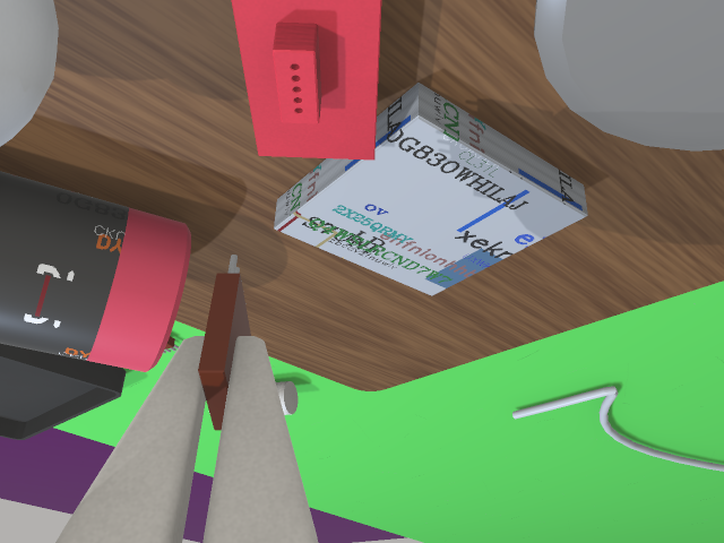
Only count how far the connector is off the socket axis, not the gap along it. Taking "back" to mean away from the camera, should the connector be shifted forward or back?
forward

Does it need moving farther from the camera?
No.

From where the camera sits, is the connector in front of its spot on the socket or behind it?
behind

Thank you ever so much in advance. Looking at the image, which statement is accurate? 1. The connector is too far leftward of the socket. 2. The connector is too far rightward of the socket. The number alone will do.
1

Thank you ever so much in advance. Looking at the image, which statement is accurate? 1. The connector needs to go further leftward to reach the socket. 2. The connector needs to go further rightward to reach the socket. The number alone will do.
2

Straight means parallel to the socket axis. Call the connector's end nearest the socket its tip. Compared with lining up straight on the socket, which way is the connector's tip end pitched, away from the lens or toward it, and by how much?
Away from the lens, 15°
